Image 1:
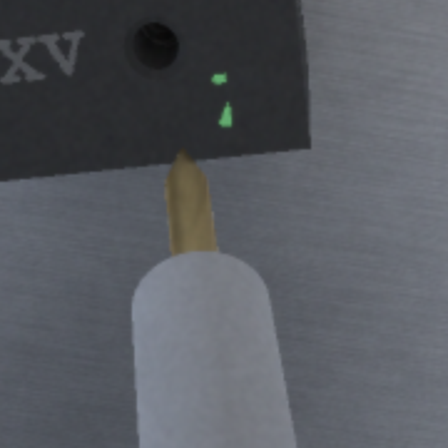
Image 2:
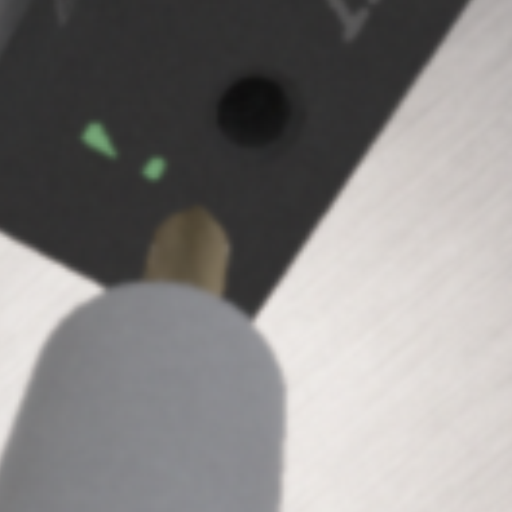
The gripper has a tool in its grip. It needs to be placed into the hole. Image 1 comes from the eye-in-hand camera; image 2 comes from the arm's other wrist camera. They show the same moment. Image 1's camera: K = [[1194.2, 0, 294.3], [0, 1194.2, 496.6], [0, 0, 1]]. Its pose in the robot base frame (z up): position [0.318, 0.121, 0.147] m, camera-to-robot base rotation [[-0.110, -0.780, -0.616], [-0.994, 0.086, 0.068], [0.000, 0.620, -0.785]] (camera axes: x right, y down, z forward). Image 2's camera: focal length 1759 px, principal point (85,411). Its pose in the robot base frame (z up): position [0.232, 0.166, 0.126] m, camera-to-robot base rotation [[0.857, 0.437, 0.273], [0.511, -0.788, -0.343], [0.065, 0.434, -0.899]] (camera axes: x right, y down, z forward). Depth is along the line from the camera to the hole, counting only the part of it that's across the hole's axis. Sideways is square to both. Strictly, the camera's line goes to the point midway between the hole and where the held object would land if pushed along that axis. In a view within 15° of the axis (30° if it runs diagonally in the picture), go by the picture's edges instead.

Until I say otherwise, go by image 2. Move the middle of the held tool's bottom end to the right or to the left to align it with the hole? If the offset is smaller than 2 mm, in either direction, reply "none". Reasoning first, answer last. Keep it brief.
Tip at (198,210), hole at (255,116)
Gap along the axis ≈ 20.2 mm
Pushed straight in, it lands at (166,124)
Its miss has a component of 84.4 px to the left
Scale that way ≈ 12.9 px/mm
Offset = 84.4 / 12.9 = 6.5 mm
Final answer: Right
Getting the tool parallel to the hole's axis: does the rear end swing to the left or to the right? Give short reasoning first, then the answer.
Tip at (198,210)
30 mm back along its center line: (157,404)
If it were straight, that would be at (268,399)
The difference has a component of 102.8 px to the left
At about 19.02 px/mm, that's 102.8 / 19.02 = 5.4 mm
Its rear end leans asin(5.4 / 30) = 10° that way, so its tip points to the right
Final answer: Right
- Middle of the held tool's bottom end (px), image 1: (182,151)
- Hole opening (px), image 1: (155,48)
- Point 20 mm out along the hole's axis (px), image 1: (139,106)
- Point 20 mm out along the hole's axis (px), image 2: (300,199)
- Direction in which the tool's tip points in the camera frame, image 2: [0.13, -0.44, 0.89]
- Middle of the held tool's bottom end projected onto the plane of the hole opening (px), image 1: (193,90)
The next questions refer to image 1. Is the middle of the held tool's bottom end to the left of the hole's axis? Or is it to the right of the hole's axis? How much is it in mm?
Right, 5.9 mm
